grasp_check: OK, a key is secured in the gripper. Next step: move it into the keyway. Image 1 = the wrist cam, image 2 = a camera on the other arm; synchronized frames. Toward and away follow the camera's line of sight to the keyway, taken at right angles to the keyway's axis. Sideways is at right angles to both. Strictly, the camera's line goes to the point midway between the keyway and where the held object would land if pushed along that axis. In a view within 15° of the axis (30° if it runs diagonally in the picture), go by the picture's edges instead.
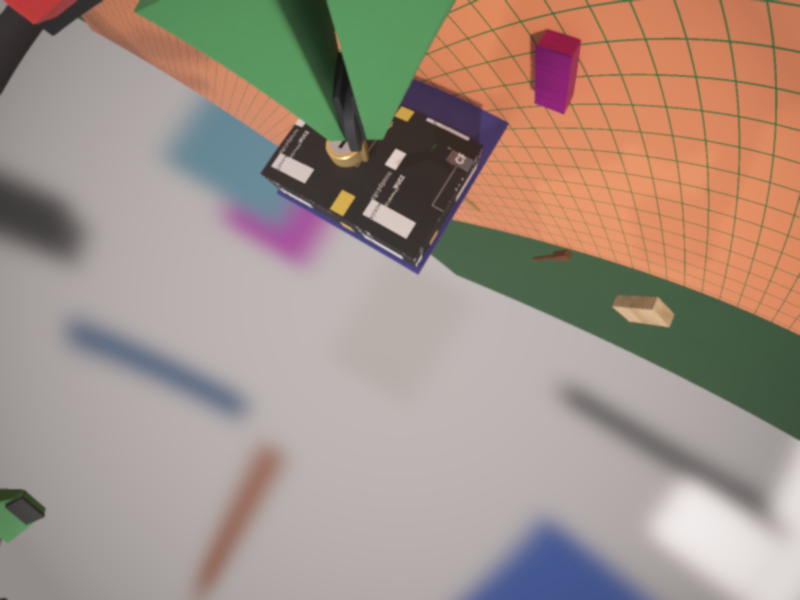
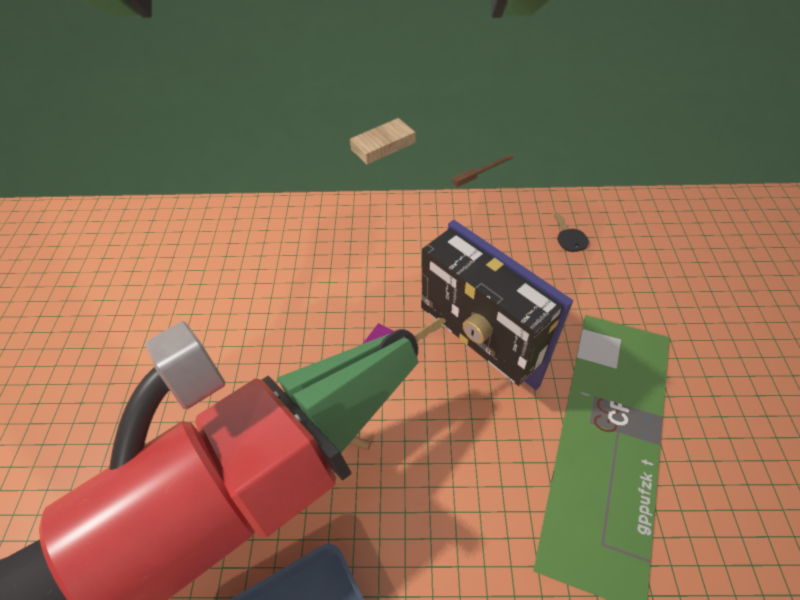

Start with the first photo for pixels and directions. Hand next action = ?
Tilt the key's rear end 3° left and 4° away from the camera, pivoting on its leading end. Turn it 31° clockwise, as seen from its rear end. Shift the key 6.1 mm left and 16.7 mm away from the camera. Then push it straight in.
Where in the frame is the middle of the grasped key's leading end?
(366,157)
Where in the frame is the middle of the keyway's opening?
(343,142)
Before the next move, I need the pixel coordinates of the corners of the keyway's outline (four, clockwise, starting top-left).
(345,135), (349,137), (341,148), (337,147)
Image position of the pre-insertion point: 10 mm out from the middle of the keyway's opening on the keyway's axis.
(338,131)
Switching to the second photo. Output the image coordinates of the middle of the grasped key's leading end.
(444,319)
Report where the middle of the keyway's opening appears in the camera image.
(472,332)
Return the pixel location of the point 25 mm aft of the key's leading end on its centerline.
(413,341)
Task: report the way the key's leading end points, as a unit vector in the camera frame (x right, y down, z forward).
[0.79, -0.51, 0.35]
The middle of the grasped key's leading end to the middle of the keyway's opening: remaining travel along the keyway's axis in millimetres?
7.9 mm
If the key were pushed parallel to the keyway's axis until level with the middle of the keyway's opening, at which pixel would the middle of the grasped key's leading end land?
(452,312)
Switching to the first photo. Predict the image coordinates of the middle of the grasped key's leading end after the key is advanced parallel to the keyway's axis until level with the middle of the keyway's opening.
(369,165)
